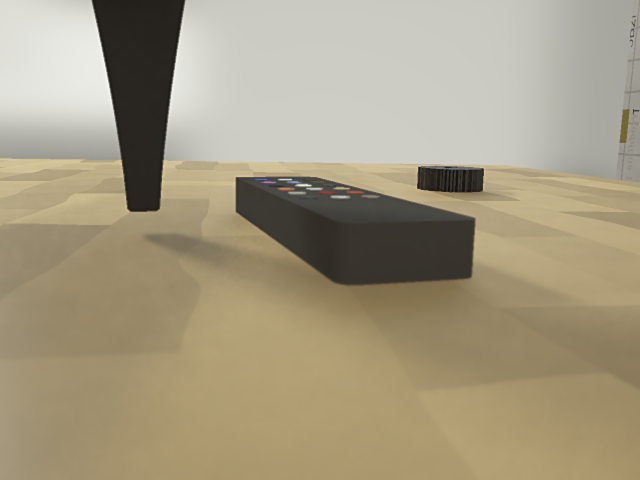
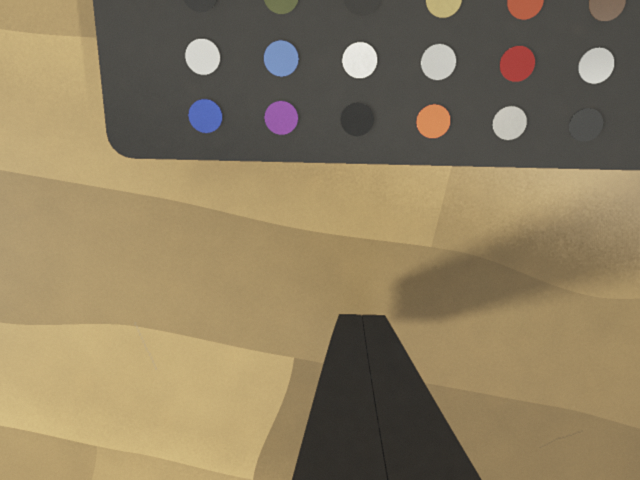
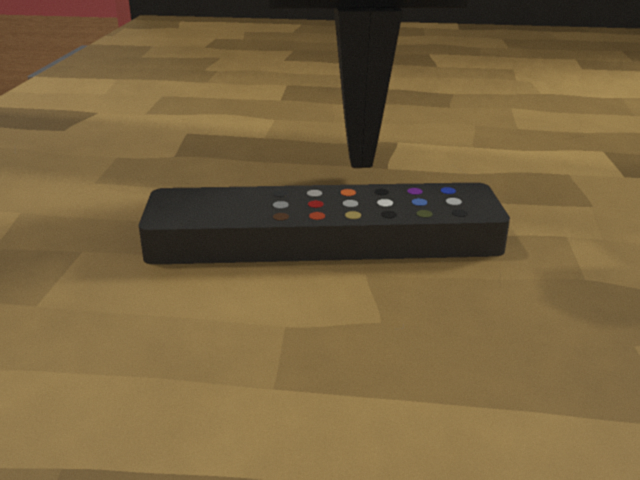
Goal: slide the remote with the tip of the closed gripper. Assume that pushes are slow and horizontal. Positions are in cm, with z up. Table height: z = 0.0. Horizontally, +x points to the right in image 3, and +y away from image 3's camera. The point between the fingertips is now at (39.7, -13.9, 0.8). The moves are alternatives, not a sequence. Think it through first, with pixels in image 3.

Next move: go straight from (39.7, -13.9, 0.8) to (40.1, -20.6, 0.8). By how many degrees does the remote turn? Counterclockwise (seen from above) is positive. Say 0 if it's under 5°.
Center of mass: (324, 221)
Path: (360, 164) to (376, 219)
Looking along the push, its line passes 2.4 cm left of the center of mass.
Pushing on the left turns it clockwise.
Answer: -17

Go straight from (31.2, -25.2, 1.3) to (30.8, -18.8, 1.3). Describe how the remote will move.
Center of mass: (324, 221)
Path: (165, 259) to (183, 193)
Looking along the push, its line passes 6.7 cm left of the center of mass.
Pushing on the left turns it clockwise.
Answer: It slides, and turns clockwise by about 30° (seen from above).
